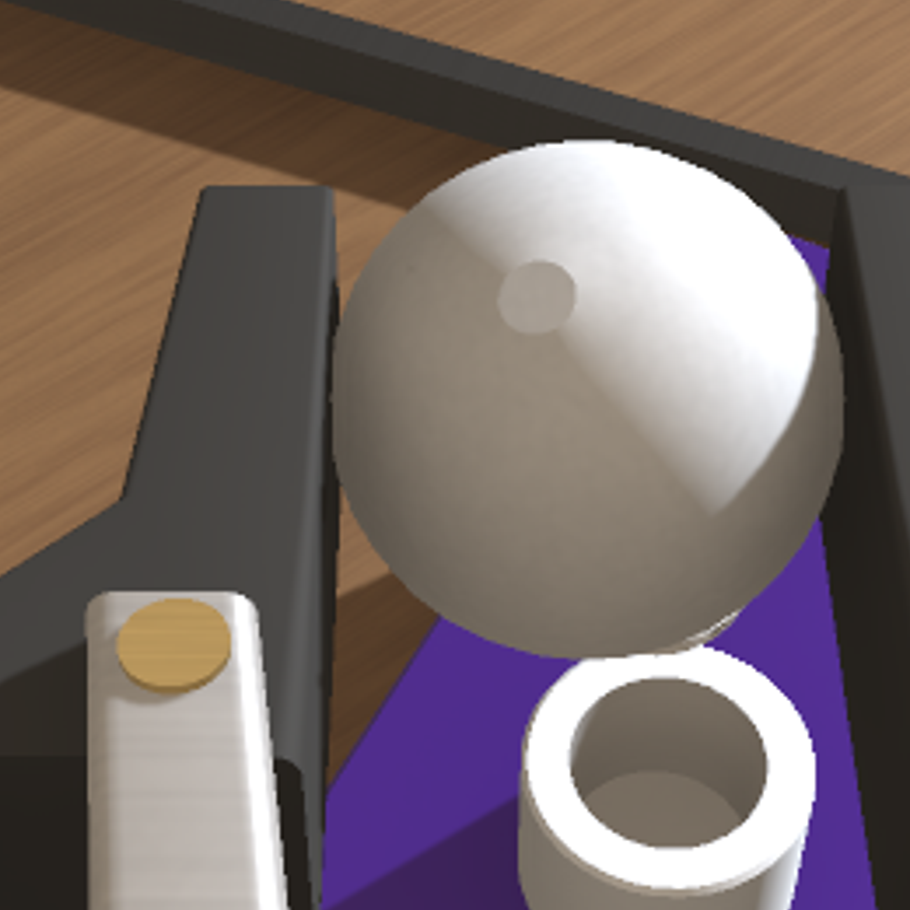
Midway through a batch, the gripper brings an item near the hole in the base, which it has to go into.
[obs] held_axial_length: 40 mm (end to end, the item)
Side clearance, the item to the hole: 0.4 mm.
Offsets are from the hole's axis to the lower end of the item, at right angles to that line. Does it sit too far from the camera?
Yes.
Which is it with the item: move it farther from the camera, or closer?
Move it closer to the camera, 3.7 mm.
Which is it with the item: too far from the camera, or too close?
Too far from the camera, 3.7 mm.
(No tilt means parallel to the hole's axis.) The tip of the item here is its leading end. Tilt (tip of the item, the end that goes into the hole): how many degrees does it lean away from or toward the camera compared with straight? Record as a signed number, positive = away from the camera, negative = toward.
19°
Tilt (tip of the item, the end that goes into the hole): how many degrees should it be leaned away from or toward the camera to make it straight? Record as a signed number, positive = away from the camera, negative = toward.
-19°
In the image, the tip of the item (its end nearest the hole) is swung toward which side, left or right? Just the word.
right
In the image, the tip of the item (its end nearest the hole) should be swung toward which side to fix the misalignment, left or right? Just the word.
left
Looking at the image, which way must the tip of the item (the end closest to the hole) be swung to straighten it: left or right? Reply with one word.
left
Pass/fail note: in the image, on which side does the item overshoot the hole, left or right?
Left
